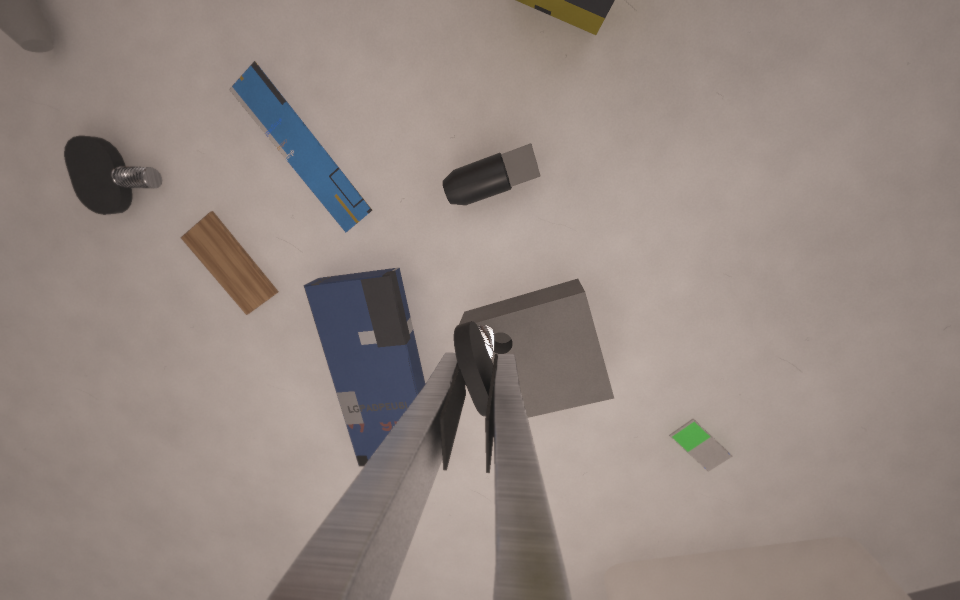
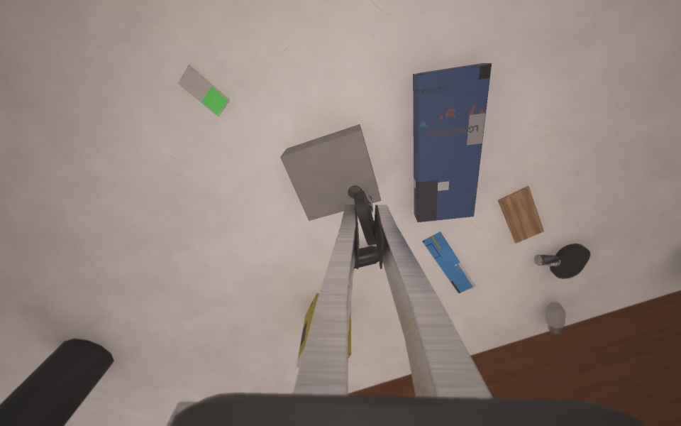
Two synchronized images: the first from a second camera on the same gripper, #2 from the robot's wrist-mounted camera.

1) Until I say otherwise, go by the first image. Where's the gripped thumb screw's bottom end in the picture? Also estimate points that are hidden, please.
(483, 334)

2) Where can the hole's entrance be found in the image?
(500, 343)

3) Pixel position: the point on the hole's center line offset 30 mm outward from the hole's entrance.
(496, 377)

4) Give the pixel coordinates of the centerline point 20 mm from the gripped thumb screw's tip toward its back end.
(480, 357)

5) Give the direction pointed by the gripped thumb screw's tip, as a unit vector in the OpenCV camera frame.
[0.07, -0.35, 0.93]

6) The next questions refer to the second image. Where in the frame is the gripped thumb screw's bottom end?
(365, 199)

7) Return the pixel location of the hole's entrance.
(355, 192)

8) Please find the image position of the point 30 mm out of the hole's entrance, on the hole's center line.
(356, 212)

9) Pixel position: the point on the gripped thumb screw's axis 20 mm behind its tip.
(366, 212)

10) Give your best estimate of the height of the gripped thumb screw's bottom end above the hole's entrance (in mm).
2.4

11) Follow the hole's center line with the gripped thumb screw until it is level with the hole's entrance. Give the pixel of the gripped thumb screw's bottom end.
(365, 198)

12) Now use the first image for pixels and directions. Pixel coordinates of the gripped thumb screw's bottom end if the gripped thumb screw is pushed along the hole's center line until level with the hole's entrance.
(483, 332)

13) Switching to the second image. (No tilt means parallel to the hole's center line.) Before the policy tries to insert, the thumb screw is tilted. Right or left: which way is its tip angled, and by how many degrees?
Right, 2 degrees

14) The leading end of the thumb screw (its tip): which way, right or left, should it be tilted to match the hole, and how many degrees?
Left, 2°

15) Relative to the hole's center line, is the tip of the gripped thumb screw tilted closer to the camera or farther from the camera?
Farther

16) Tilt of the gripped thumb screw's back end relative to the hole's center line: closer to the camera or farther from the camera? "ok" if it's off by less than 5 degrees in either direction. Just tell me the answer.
ok

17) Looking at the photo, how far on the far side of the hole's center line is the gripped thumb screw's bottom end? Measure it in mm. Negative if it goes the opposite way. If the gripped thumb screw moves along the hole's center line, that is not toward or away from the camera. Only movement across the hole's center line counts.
+5.9
